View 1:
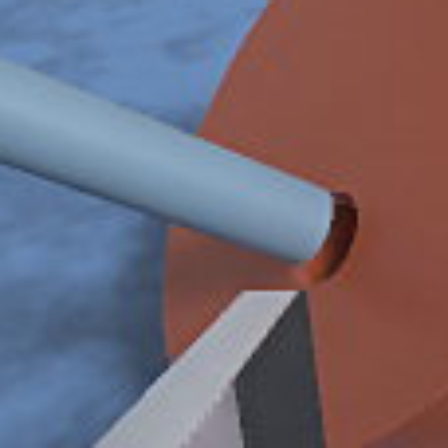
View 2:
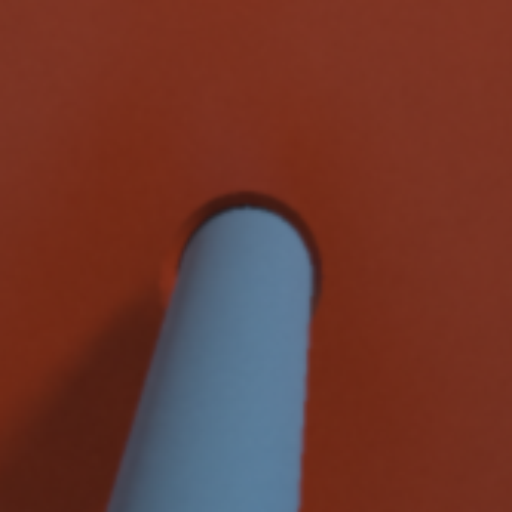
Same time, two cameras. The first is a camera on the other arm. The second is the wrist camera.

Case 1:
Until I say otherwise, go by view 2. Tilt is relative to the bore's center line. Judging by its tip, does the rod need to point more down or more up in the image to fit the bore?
down

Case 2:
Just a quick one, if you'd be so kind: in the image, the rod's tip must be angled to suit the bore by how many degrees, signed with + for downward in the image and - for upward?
+4°

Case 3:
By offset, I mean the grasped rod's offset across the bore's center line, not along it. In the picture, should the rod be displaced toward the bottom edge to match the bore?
Yes

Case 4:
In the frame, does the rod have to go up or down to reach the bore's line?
It has to go down in the frame.

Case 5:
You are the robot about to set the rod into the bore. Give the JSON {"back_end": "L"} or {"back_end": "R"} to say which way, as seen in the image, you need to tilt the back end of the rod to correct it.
{"back_end": "R"}

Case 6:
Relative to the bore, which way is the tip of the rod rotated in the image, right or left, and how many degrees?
Right, 4 degrees

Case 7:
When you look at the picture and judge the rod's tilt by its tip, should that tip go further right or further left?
The tip should go further left.
